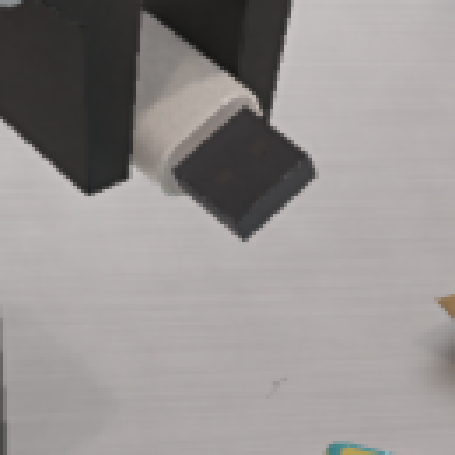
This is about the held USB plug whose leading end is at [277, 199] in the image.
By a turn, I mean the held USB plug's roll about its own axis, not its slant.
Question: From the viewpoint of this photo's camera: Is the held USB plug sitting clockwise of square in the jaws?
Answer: no
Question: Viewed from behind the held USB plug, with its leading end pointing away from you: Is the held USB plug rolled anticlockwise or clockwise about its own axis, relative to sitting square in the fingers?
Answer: clockwise
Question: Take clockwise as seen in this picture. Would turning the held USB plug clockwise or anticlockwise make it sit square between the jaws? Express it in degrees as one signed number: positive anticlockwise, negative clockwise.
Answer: -27
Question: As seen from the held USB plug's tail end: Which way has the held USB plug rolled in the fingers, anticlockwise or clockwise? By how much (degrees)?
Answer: 27 deg clockwise
